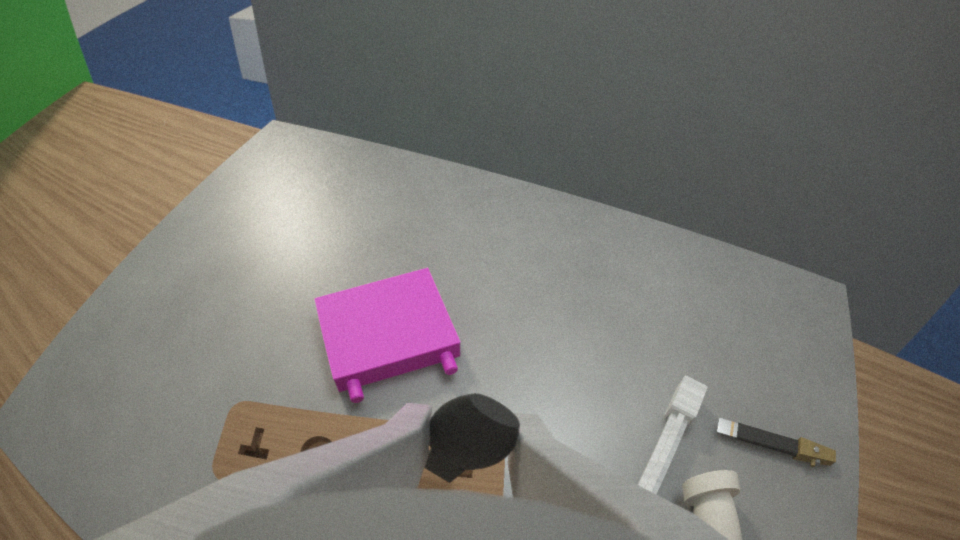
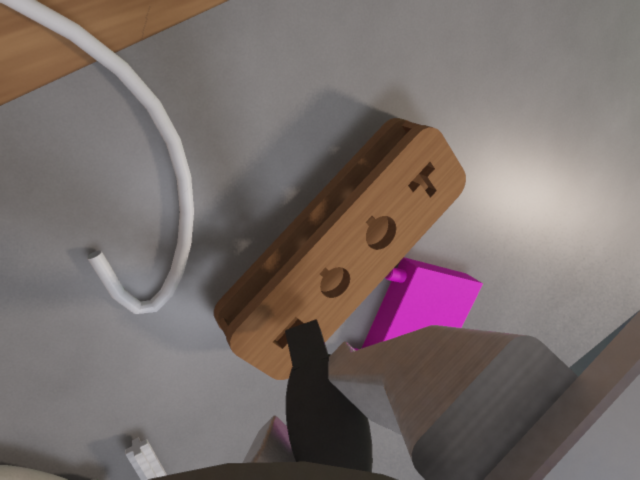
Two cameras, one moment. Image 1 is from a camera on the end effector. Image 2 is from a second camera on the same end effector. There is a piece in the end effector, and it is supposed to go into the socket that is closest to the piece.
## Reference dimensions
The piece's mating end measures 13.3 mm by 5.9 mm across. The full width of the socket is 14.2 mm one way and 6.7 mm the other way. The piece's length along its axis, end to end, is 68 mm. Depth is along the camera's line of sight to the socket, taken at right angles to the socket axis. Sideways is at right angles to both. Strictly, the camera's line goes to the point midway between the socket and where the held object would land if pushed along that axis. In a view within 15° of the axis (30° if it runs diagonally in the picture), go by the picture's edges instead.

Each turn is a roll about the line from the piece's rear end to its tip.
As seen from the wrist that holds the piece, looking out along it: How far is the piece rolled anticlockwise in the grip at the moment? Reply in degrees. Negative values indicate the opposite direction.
-23
